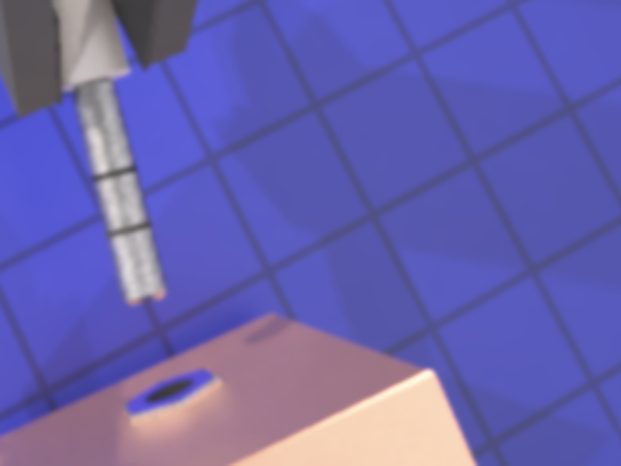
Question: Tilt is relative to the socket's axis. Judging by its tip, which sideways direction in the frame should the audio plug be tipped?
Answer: Right
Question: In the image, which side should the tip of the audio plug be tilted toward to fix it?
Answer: Right
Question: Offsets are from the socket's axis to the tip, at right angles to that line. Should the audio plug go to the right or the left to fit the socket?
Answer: It should go to the left.
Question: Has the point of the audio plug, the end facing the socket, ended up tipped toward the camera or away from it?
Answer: Toward the camera
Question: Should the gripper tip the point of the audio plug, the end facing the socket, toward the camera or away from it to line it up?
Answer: Away from it
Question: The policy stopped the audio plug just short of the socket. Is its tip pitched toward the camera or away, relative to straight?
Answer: Its tip is pitched toward the camera.
